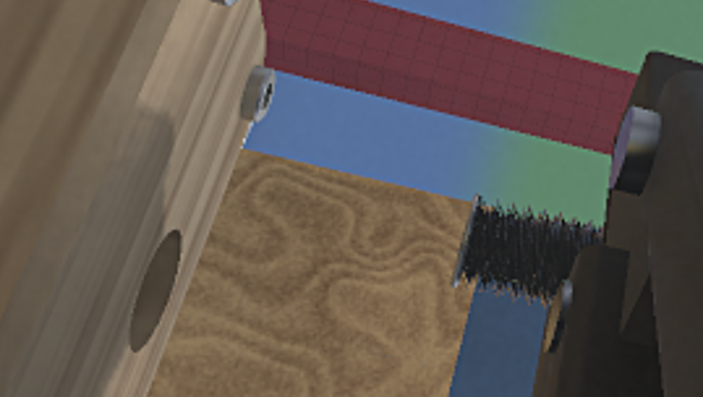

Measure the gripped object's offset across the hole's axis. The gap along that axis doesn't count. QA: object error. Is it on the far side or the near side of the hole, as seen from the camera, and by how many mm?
Far side, 5.4 mm

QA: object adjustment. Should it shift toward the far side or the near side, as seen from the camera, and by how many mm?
Near side, 5.4 mm

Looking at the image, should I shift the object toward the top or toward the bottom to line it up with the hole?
Shift it toward the bottom of the image.

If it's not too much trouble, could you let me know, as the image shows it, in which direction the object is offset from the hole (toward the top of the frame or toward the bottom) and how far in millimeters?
Toward the top of the frame, 8.2 mm

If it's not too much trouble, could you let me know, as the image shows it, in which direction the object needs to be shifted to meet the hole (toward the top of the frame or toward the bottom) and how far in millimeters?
Toward the bottom of the frame, 8.2 mm
